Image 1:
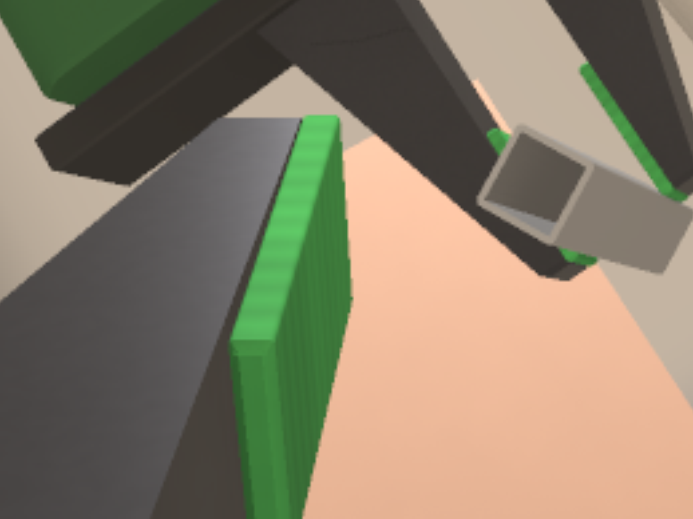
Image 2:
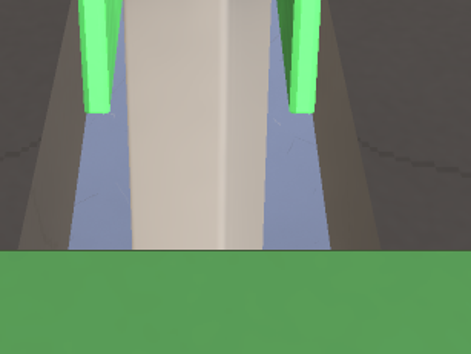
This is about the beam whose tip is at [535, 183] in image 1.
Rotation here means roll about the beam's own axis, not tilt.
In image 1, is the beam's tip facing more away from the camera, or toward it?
Toward
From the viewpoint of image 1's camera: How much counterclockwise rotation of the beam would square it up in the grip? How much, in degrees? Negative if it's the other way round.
-27
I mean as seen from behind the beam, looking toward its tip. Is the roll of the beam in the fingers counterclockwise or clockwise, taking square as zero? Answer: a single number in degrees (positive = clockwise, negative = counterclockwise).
27
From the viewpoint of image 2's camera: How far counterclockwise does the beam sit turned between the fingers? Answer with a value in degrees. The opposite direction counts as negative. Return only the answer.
-27
